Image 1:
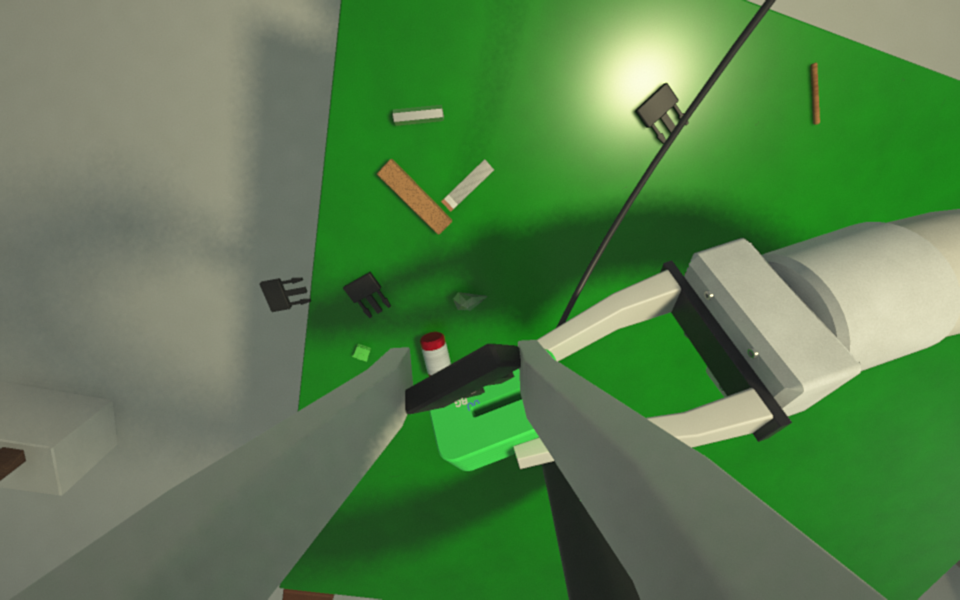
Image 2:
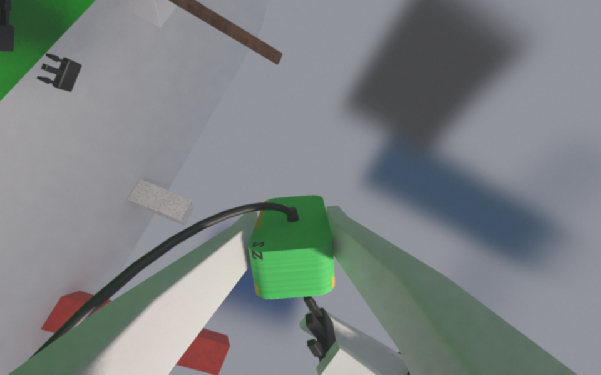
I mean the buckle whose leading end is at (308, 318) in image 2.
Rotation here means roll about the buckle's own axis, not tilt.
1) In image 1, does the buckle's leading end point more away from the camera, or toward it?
Away
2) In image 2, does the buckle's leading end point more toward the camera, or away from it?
Toward
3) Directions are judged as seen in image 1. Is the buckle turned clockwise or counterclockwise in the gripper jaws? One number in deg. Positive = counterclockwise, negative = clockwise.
22
